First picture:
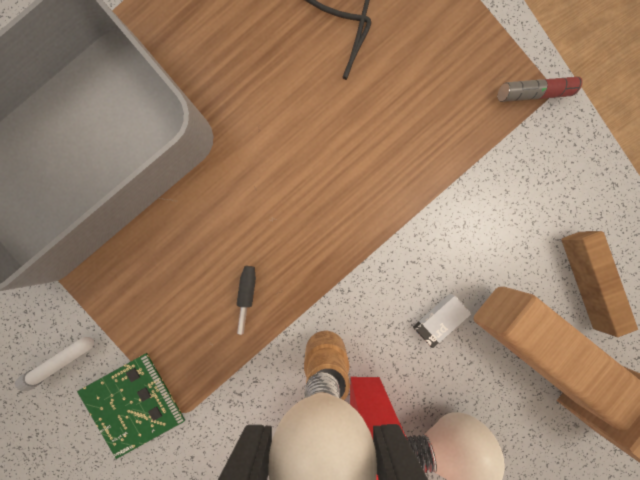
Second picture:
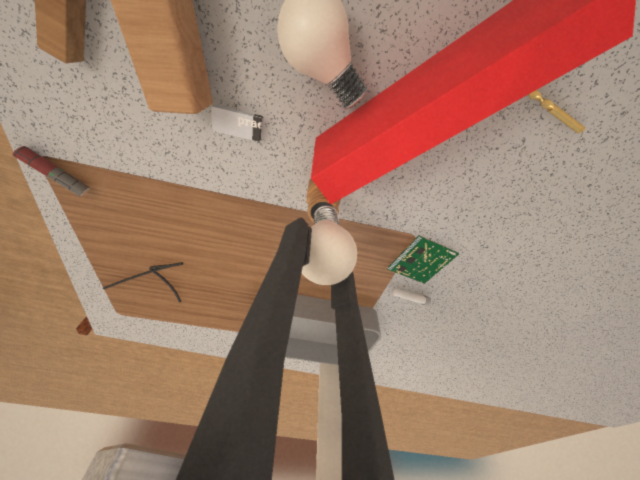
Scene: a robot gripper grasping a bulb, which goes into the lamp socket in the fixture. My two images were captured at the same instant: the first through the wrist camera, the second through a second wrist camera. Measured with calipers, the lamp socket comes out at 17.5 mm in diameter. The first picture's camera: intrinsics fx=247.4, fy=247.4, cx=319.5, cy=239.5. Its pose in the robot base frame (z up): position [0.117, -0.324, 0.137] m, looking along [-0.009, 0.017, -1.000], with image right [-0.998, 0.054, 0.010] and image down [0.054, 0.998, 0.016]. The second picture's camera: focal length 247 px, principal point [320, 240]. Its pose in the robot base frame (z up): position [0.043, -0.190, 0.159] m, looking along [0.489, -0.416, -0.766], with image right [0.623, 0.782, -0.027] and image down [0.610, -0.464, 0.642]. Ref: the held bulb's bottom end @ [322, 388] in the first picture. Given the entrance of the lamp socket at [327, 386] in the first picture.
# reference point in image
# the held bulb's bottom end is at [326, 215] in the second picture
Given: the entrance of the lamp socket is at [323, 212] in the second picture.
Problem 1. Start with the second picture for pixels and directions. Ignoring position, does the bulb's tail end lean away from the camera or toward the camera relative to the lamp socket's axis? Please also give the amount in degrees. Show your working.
Leading end at [326, 215]
50 mm back along its center line: [325, 269]
If it were straight, that would be at [325, 268]
The difference has a component of 1.1 px away from the camera
At about 1.29 px/mm, that's 1.1 / 1.29 = 0.9 mm
Its tail end leans asin(0.9 / 50) = 1° that way, so its leading end points toward the camera
So: Away, 1 deg
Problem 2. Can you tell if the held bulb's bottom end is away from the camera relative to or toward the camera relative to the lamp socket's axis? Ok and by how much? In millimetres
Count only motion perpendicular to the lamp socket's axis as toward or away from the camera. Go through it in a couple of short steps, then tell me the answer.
The second picture: leading end at [326, 215], lamp socket at [323, 212]
The first picture: leading end at [322, 388], lamp socket at [327, 386]
Let g be the gap along the axis, d the offset away from the second picture's camera, and s the offset to the right in the second picture
s ≈ 2.4 mm
In the second picture it looks 1.6 mm out along the axis: 0.55 g + 0.83 d - 0.01 s = 1.6
In the first picture it looks 0.8 mm out along the axis: 0.52 g - 0.54 d + 0.66 s = 0.8
Solving: g = 0.3 mm, d = 1.8 mm
So: Away, 1.8 mm
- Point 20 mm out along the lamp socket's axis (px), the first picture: [330, 415]
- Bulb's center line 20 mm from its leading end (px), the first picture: [322, 418]
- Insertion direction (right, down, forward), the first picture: [-0.01, -0.02, 1.00]
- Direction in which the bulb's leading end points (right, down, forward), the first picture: [0.00, 0.00, 1.00]
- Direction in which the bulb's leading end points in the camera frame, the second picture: [0.03, -0.66, 0.75]
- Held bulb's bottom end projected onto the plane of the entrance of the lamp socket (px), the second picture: [326, 215]
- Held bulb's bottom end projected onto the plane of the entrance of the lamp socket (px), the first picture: [322, 387]
